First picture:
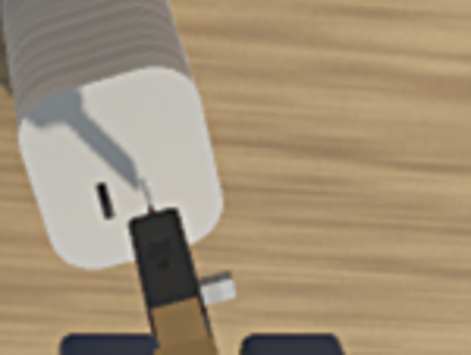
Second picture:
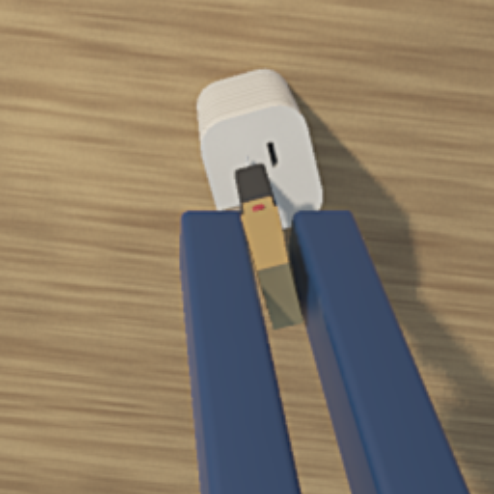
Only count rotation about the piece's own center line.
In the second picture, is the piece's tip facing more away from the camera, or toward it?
away
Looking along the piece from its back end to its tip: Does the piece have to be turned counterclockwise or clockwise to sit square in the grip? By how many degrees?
clockwise, 17°
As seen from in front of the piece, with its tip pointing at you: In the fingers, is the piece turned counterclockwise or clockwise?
clockwise
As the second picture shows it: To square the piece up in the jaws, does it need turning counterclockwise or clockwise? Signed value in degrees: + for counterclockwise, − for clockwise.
-17
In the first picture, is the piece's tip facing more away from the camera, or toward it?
away
